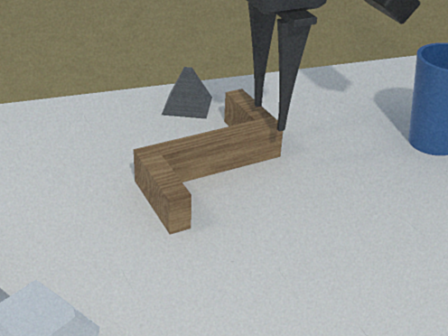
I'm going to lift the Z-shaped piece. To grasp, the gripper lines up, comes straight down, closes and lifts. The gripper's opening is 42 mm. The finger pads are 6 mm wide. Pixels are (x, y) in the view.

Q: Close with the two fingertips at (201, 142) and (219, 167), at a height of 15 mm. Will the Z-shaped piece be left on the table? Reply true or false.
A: false
